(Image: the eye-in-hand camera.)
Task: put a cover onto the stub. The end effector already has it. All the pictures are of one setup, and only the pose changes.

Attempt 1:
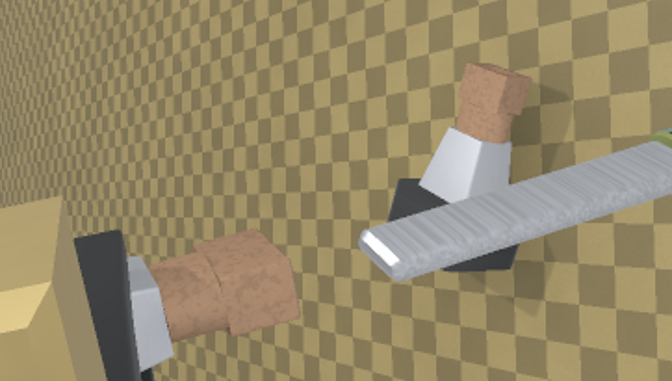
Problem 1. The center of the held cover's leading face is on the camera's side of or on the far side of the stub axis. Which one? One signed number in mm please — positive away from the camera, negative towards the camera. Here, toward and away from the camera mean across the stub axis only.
+3.1

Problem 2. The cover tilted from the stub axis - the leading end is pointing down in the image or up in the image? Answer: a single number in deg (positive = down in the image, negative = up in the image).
+2.0

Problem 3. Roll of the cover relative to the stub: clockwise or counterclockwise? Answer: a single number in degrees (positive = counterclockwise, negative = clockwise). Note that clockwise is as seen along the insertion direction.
+16.4

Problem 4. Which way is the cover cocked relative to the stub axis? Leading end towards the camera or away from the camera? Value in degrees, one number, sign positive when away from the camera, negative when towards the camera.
-7.2

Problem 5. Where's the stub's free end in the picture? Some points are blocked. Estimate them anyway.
(375, 257)

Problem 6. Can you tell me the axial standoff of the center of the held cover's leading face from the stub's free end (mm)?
16.6

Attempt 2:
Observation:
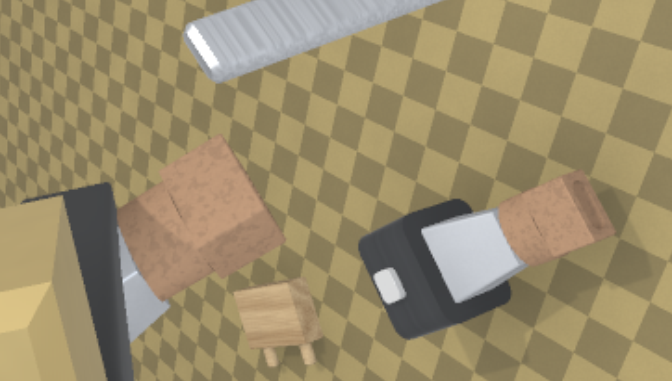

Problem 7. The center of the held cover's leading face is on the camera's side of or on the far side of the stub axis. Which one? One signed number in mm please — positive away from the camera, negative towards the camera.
-10.8

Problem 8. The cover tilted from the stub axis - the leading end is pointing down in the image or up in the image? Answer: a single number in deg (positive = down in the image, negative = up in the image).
-11.0

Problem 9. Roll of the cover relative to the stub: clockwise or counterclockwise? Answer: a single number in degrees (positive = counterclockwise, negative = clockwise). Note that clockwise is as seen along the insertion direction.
+20.5

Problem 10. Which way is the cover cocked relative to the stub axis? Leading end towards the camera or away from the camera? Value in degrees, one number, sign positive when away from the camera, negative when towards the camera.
-25.6

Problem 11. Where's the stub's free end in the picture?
(197, 55)

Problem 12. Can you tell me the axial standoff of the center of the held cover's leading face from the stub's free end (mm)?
3.9

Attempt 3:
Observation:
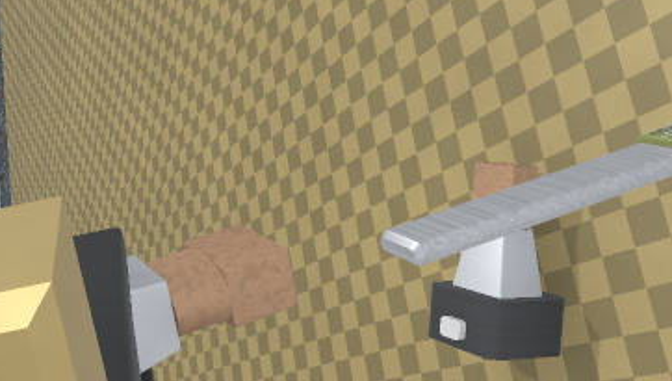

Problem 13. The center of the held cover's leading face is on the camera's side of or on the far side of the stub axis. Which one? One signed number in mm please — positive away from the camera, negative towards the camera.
-3.5

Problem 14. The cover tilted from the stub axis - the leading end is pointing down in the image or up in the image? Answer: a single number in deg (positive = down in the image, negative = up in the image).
0.0

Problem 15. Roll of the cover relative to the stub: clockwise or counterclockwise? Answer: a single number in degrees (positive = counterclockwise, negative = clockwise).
0.0

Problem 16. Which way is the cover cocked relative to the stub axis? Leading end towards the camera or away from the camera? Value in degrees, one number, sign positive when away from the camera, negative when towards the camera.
0.0

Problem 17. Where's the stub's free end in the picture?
(397, 249)

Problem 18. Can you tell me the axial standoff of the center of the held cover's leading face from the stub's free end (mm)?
27.2

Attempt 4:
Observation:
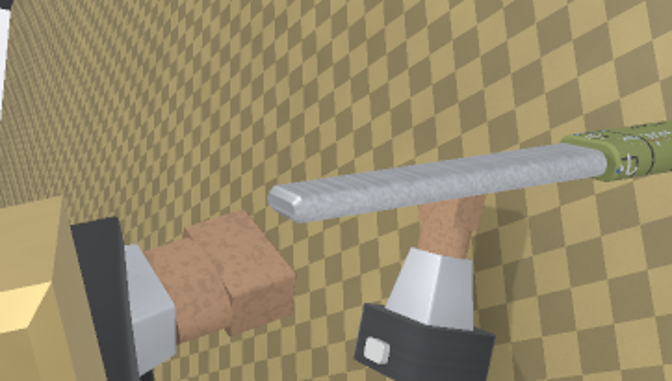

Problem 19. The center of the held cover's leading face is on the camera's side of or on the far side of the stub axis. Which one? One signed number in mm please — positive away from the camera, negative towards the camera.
+3.6

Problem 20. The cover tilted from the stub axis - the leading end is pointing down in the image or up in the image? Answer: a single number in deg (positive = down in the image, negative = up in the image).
-8.5

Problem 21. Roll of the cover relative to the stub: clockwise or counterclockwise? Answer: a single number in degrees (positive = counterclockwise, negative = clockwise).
-25.8

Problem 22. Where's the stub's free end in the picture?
(280, 205)

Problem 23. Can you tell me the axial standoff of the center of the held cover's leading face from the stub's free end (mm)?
2.8

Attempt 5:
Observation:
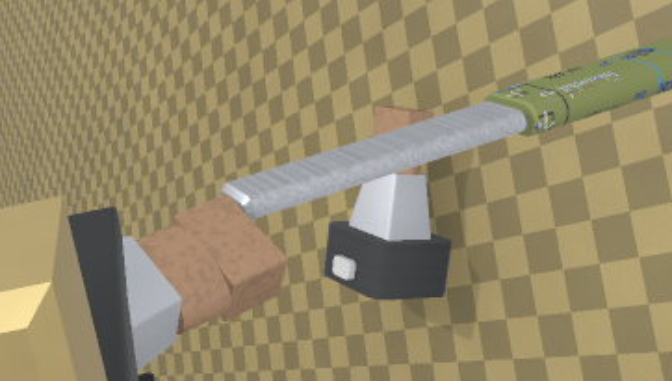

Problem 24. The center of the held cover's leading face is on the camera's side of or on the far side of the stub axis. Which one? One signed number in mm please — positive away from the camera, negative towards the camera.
-7.3

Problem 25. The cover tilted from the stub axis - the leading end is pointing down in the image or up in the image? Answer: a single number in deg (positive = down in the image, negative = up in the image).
-4.9

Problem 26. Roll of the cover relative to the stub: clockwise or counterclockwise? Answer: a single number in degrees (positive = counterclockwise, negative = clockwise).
-26.3

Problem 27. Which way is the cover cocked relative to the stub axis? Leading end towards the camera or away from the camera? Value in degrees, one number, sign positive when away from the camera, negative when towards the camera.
+7.9

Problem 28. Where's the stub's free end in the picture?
(232, 202)

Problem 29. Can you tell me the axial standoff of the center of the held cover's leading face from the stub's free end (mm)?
1.8

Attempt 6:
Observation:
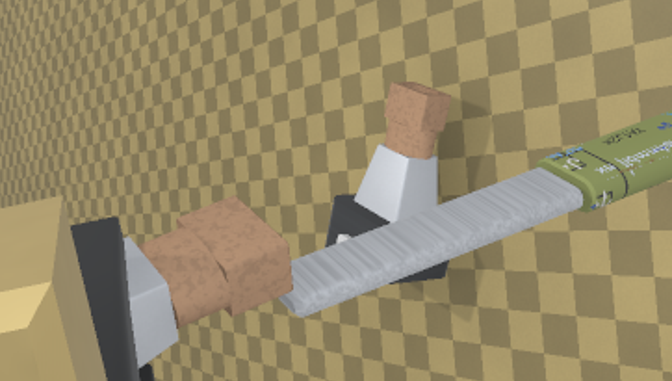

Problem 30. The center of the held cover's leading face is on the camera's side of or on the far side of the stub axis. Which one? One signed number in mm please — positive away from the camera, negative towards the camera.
-7.3

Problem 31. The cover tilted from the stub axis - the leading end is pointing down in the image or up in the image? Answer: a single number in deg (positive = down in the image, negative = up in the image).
-2.3

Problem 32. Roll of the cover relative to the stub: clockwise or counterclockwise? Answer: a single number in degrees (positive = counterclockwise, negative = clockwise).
+0.4

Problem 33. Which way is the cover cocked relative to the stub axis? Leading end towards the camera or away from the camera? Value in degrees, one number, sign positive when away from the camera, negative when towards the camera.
-1.0

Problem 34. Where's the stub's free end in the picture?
(280, 294)

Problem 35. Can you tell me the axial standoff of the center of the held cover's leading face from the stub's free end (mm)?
2.0

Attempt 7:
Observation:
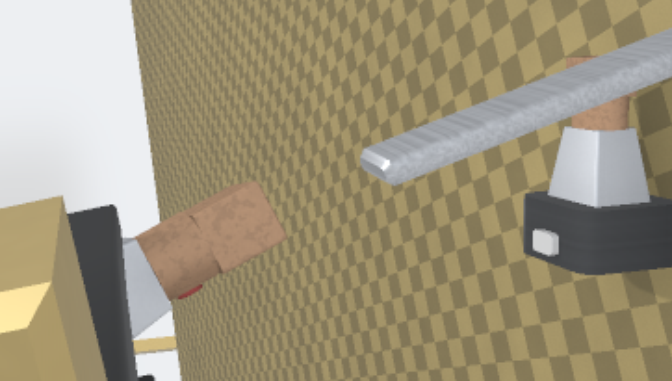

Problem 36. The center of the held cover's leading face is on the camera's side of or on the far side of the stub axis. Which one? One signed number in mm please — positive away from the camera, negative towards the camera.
-1.7

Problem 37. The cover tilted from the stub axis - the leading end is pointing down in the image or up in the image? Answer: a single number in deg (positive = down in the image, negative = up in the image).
-7.3

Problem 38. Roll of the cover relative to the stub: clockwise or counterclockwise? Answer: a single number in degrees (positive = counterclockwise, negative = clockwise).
+16.9

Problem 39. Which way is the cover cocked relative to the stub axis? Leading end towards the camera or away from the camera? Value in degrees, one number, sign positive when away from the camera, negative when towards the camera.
+2.4

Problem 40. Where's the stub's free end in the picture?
(372, 169)

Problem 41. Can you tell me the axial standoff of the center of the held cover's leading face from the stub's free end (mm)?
21.8

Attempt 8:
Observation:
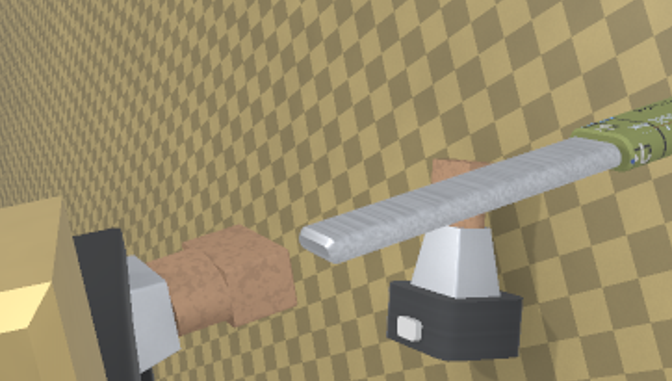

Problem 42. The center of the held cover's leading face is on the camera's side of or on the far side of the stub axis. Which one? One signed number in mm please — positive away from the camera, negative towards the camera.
0.0

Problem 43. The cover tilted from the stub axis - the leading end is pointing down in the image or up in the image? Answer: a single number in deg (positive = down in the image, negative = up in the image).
0.0

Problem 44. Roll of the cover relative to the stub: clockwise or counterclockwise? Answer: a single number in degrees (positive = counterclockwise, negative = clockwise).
0.0

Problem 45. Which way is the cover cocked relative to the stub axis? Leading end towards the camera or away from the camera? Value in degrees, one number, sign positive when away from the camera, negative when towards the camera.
0.0

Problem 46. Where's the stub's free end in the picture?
(313, 247)

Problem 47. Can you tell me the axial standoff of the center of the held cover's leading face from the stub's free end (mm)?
9.5
